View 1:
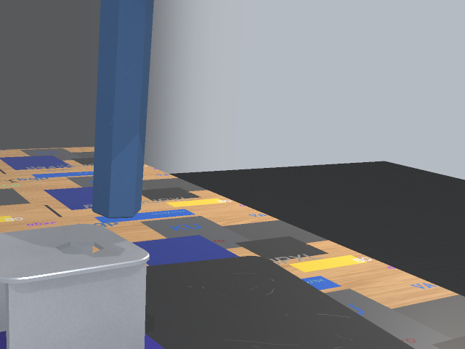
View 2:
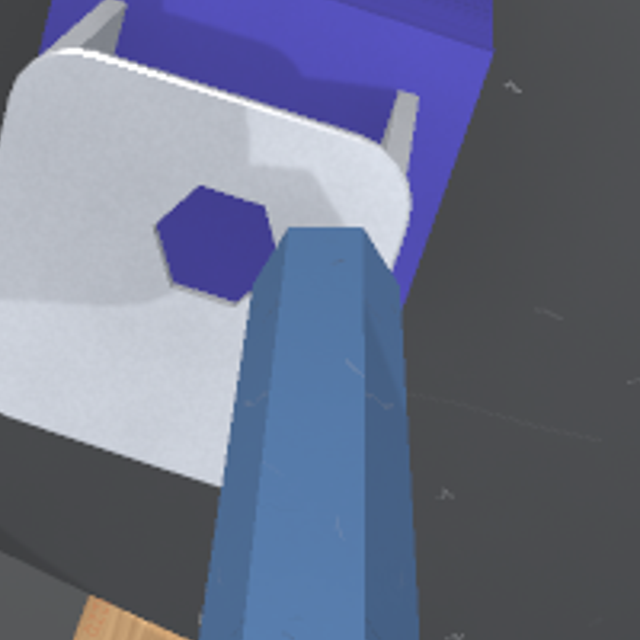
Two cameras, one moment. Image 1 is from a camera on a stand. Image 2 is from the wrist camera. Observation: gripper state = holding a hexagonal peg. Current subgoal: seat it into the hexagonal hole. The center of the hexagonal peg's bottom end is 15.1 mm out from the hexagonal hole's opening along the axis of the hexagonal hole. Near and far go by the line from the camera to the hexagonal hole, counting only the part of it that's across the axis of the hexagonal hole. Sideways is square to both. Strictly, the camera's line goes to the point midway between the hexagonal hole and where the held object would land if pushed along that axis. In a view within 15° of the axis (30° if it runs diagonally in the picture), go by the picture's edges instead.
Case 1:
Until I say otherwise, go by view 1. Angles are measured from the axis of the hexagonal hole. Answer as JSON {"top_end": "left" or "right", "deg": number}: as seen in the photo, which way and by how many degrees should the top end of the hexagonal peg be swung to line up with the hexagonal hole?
{"top_end": "left", "deg": 1.9}
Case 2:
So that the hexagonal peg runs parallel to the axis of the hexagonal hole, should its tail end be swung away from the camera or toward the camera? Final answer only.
Away
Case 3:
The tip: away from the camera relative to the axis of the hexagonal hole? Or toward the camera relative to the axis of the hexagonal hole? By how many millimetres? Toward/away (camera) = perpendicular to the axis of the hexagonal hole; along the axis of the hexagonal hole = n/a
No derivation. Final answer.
9.6 mm toward
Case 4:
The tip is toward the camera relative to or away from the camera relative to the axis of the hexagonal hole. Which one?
Toward
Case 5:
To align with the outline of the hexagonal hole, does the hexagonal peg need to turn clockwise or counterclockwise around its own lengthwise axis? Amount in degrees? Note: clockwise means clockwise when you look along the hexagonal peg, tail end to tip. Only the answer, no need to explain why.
16.7 degrees clockwise
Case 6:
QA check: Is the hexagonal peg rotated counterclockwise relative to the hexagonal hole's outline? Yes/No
Yes
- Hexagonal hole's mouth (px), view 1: [79, 247]
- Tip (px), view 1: [116, 211]
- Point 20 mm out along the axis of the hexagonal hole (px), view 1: [80, 190]
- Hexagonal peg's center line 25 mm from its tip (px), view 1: [120, 137]
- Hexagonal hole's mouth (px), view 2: [216, 247]
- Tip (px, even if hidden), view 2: [326, 282]
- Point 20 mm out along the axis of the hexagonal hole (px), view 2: [184, 318]
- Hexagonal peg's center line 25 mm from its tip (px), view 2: [320, 398]
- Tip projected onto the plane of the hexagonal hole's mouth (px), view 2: [339, 231]
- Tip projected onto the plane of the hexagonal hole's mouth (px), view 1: [116, 255]
